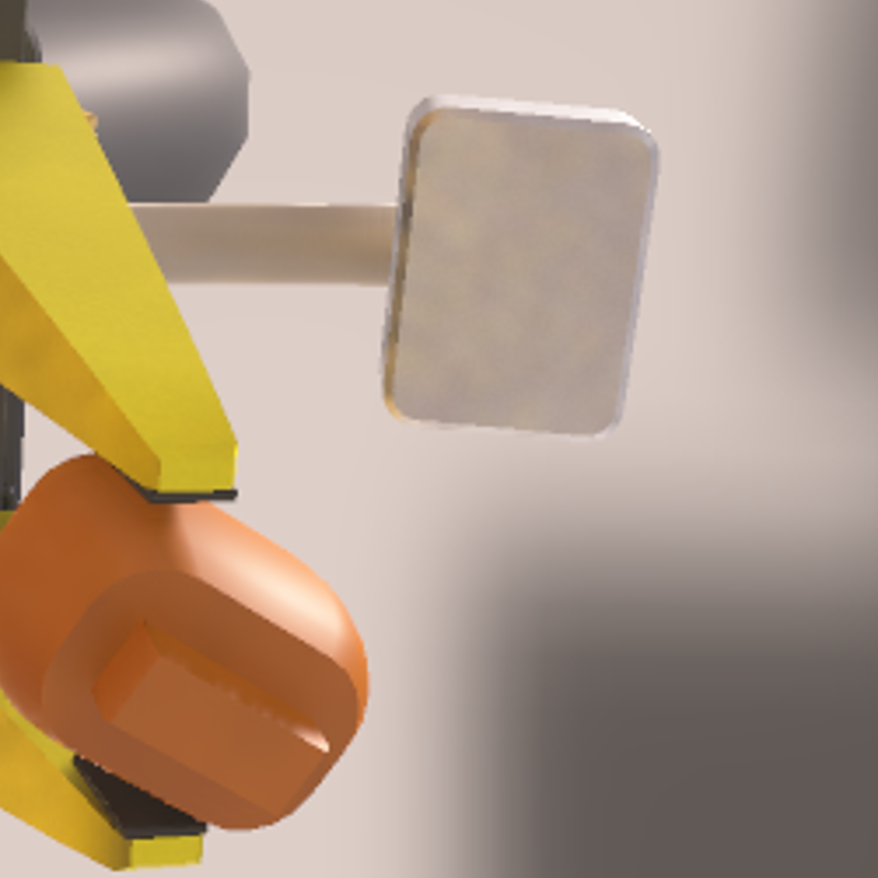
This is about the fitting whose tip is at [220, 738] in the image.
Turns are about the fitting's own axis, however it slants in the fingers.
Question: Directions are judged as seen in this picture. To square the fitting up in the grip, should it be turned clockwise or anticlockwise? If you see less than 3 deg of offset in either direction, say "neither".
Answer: anticlockwise
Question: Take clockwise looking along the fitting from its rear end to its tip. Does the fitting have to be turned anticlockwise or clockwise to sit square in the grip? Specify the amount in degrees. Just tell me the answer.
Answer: clockwise, 31 deg
